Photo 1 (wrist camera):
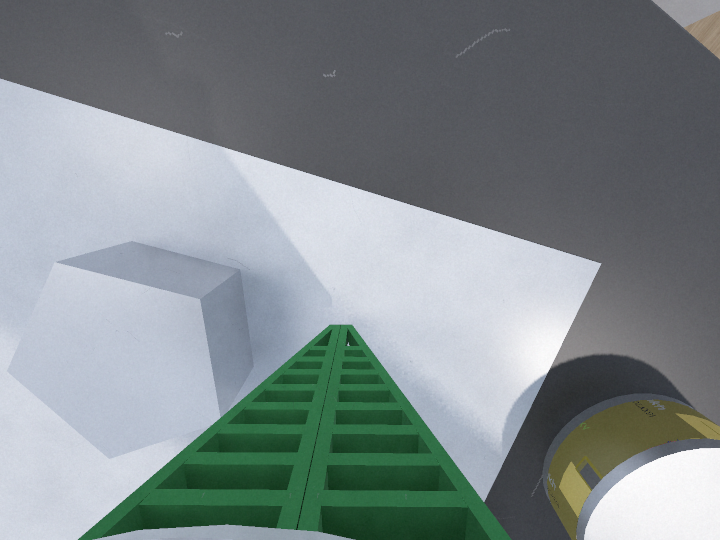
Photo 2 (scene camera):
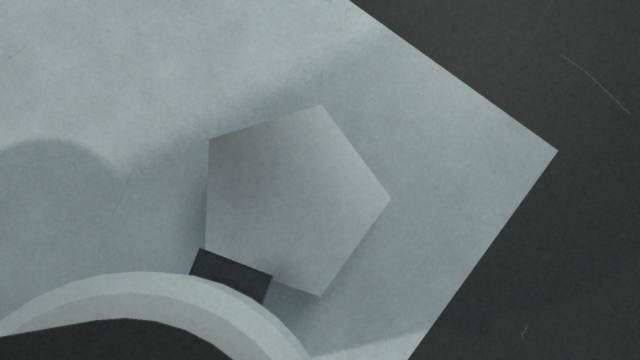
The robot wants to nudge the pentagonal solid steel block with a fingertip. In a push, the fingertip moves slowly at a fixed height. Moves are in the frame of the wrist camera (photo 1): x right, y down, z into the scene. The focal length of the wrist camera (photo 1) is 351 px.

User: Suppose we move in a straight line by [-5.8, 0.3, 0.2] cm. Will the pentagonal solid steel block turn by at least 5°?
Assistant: No.

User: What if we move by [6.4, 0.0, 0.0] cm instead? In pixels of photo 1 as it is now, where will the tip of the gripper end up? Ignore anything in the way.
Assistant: [493, 329]

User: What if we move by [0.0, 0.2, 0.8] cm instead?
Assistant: [342, 330]
